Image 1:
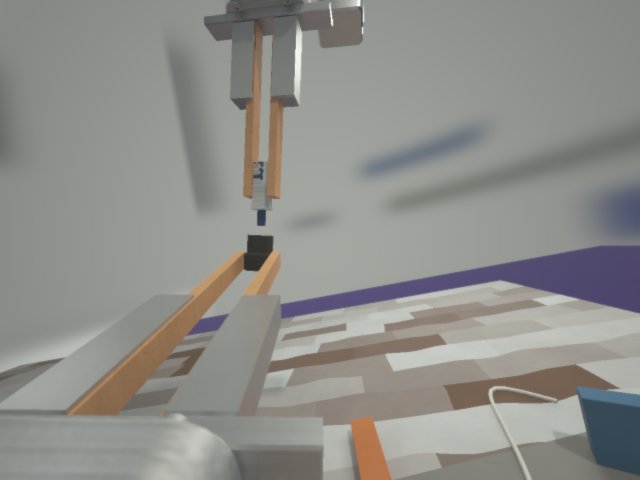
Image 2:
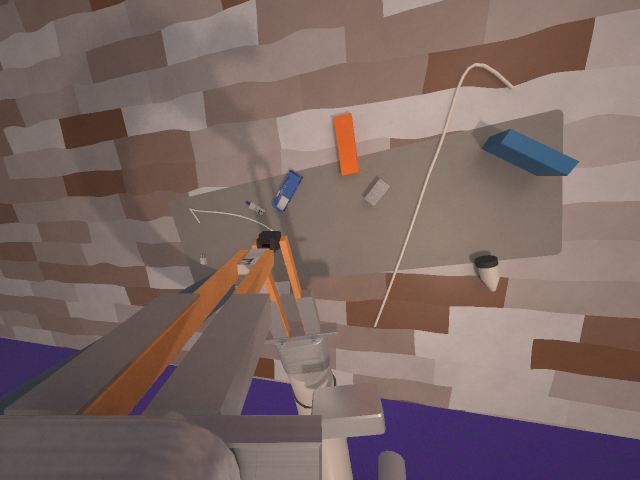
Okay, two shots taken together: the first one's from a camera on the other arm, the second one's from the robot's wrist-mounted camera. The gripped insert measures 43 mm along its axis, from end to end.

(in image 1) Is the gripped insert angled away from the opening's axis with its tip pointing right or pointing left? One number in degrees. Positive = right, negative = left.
0
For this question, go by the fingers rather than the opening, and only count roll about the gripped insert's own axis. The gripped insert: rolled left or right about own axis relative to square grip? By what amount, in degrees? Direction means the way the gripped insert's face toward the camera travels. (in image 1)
Hard to tell from this view: probably between 7° left and 28° right. A closer look or another angle would help.
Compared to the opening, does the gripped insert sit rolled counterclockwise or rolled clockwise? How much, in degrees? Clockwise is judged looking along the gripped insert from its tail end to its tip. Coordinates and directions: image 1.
Can't tell exactly from this view: somewhere between 24° clockwise and 11° counterclockwise. A closer look or another angle would help.
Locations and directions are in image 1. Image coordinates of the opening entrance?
[260, 235]
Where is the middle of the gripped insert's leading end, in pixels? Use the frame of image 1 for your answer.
[261, 225]
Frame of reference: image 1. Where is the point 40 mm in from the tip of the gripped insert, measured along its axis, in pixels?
[263, 167]
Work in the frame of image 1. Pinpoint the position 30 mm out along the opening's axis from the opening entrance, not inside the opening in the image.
[262, 191]
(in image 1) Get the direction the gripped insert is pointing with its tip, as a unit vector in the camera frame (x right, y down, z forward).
[-0.04, 1.00, 0.01]
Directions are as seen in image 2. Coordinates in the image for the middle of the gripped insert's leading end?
[264, 248]
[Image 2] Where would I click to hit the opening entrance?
[265, 246]
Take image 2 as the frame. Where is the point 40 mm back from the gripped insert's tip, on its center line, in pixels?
[248, 267]
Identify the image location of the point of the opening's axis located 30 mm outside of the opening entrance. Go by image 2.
[256, 258]
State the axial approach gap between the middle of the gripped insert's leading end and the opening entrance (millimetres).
6.4 mm
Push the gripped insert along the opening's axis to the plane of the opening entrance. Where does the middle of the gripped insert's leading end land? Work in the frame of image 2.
[265, 246]
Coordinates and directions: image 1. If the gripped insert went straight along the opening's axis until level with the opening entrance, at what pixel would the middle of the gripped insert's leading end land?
[260, 235]
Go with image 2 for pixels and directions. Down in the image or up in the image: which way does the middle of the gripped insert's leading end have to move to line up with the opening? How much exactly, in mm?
0.0 mm
